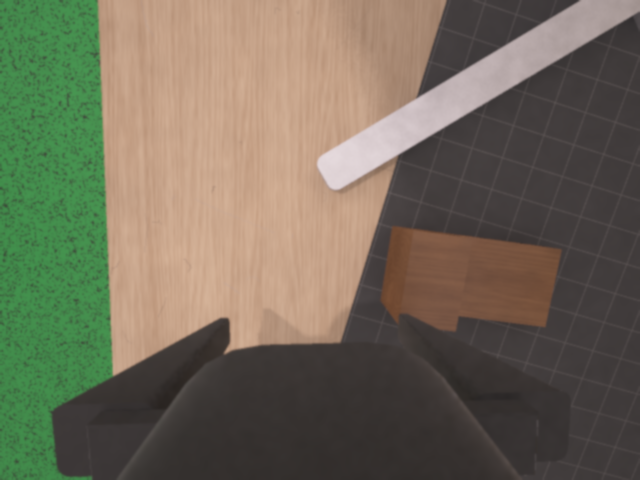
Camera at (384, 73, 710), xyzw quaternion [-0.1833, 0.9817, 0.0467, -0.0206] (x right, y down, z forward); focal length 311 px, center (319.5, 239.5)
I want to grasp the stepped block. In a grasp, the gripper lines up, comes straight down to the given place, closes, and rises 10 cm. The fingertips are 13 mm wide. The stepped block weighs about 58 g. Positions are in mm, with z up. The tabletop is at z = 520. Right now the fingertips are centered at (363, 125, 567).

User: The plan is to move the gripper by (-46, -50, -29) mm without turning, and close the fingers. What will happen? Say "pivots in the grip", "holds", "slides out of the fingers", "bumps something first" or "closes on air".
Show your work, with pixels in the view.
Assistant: Open fingertips: (352, 257) and (493, 254)
Their height above the table: 19 mm
Way in: clear.
The fingers overlap it by 22 mm from their tips.
Width at the pads: 31 mm
Once gripped, the pads press on it about 10° from head-on.
Weight: about 58 g
Center of mass: (451, 275), 23 mm horizontally from the middle of where it's gripped
The pads can hold that.
Answer: holds
